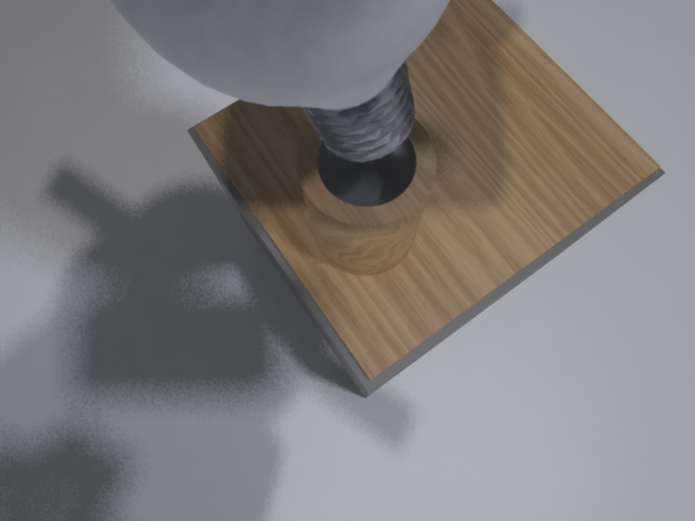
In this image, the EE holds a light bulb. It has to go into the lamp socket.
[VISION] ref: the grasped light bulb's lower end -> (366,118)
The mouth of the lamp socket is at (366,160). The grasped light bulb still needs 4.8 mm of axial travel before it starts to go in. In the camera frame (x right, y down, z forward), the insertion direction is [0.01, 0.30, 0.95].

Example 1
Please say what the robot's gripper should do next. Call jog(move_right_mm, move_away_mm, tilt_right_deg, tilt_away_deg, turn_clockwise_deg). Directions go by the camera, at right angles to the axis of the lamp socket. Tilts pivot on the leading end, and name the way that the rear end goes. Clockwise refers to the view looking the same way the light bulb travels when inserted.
jog(0.2, -5.4, 13, 3, 0)

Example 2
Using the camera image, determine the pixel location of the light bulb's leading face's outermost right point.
(412,114)

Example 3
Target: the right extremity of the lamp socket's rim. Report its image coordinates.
(416,162)

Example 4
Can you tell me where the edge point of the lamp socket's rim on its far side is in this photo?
(367,117)

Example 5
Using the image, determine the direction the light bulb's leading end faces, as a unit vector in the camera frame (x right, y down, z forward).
[0.23, 0.25, 0.94]

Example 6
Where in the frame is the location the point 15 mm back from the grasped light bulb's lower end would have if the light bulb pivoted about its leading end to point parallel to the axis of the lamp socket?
(368,55)

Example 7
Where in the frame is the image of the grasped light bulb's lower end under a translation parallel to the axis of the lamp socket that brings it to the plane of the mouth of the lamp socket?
(366,134)

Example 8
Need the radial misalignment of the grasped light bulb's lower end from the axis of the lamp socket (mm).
5.4
